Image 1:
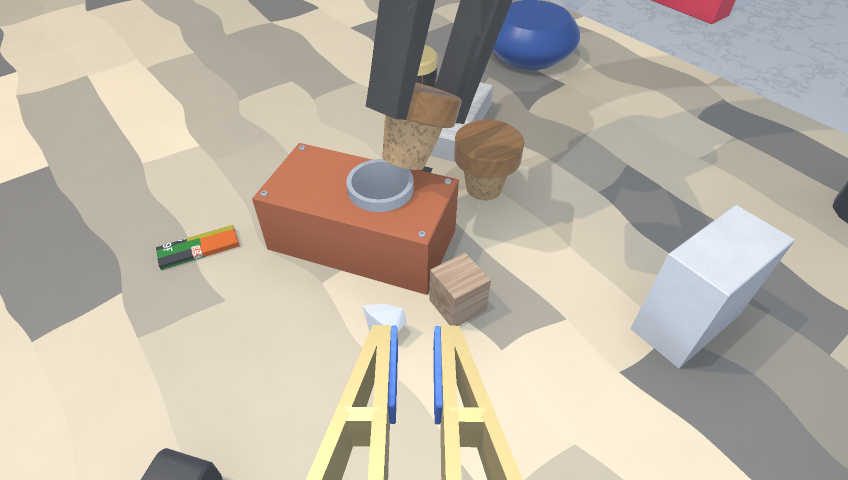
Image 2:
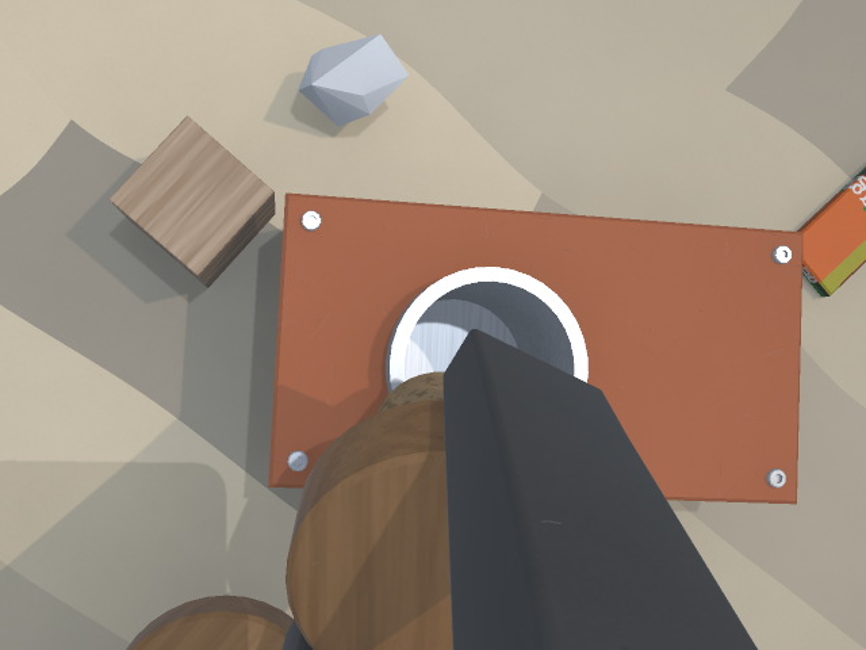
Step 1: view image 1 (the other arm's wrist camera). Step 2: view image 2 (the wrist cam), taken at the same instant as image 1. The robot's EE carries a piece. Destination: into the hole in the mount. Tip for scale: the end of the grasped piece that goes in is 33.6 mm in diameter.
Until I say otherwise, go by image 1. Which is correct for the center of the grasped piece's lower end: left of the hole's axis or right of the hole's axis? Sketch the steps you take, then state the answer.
Leading end at (403, 162), hole at (380, 179)
Gap along the axis ≈ 6.4 mm
Pushed straight in, it lands at (403, 170)
Its miss has a component of 23.7 px right
Scale that way ≈ 1.65 px/mm
Offset = 23.7 / 1.65 = 14.4 mm
Answer: right
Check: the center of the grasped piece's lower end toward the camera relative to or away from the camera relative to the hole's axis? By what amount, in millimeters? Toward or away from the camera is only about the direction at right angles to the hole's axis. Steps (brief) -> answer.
Leading end at (403, 162), hole at (380, 179)
Gap along the axis ≈ 6.4 mm
Pushed straight in, it lands at (403, 170)
Its miss has a component of 8.1 px away from the camera
Scale that way ≈ 1.07 px/mm
Offset = 8.1 / 1.07 = 7.6 mm
Answer: away, 7.6 mm
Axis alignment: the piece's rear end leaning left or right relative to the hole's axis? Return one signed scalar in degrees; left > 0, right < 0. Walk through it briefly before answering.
Leading end at (403, 162)
30 mm back along its center line: (416, 113)
If it were straight, that would be at (401, 120)
The difference has a component of 15.2 px right
At about 1.75 px/mm, that's 15.2 / 1.75 = 8.7 mm
Its rear end leans asin(8.7 / 30) = 17° that way, so its leading end points left
Answer: -17
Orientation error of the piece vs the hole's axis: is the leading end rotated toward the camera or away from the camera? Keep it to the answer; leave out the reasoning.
toward
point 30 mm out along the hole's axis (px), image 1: (377, 138)
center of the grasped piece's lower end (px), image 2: (442, 431)
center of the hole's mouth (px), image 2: (490, 367)
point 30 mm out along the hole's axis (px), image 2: (527, 365)
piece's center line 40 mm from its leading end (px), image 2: (444, 568)
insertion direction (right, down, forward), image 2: [-0.15, 0.06, 0.99]
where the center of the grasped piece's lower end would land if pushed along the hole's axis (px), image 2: (436, 430)
